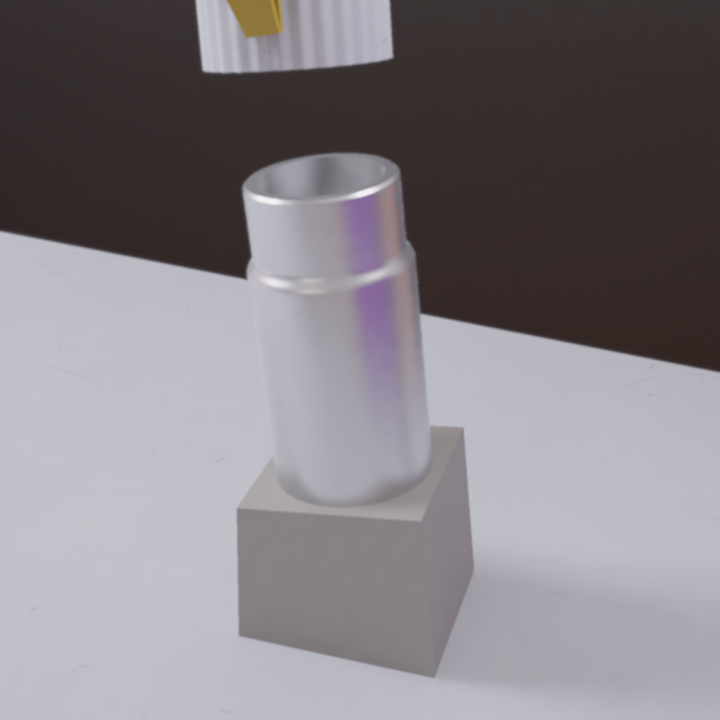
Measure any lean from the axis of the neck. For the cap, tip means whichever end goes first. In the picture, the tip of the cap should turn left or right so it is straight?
right

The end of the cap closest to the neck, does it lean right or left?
It leans left.

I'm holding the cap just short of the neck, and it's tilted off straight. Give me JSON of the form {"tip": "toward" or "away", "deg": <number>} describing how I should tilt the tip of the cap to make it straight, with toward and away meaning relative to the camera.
{"tip": "away", "deg": 9}

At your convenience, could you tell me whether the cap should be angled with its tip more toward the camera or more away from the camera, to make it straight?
Away

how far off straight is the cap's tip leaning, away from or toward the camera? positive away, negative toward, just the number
-9°

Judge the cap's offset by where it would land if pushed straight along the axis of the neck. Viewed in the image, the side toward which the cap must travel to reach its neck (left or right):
Right
